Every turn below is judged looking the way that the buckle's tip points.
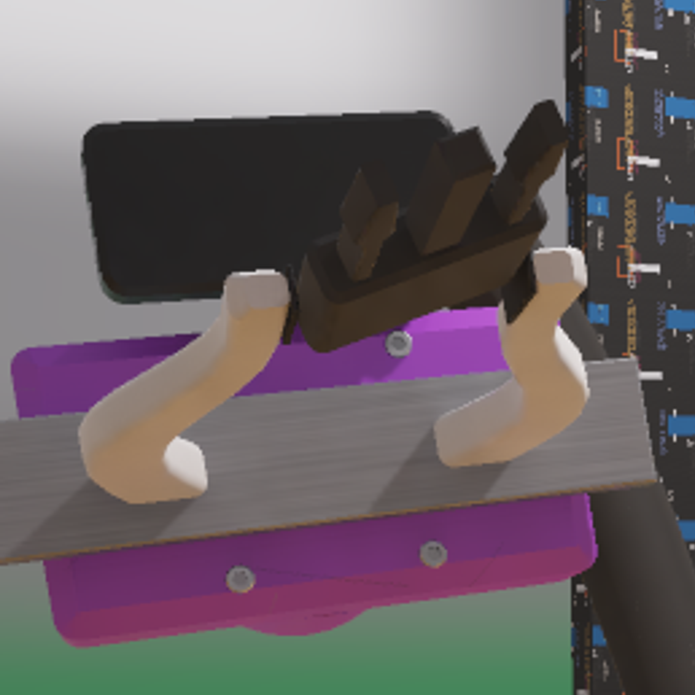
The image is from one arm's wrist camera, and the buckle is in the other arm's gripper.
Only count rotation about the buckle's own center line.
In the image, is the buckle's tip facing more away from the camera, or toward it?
toward

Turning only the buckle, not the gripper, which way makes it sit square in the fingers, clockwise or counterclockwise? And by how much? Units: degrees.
counterclockwise, 16°
